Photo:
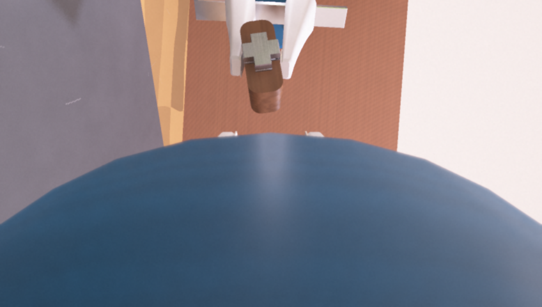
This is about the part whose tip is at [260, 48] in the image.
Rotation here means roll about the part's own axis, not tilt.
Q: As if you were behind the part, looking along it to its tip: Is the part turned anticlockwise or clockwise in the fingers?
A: clockwise
